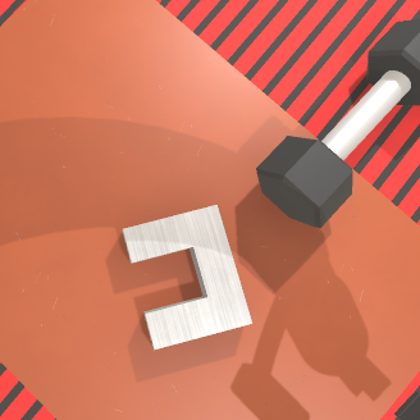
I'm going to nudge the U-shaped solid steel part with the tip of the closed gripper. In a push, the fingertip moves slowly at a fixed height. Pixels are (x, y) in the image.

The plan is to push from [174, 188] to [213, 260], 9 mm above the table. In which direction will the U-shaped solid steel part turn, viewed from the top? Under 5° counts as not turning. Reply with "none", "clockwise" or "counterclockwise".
clockwise
